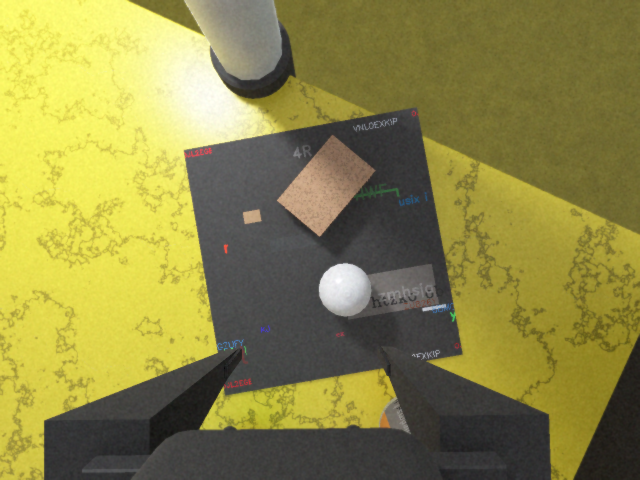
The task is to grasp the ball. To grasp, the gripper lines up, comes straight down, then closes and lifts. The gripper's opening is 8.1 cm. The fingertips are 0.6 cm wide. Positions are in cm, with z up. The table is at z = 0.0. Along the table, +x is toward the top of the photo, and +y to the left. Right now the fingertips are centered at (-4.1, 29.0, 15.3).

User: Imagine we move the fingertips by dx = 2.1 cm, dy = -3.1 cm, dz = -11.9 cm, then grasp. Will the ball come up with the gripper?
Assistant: Yes.
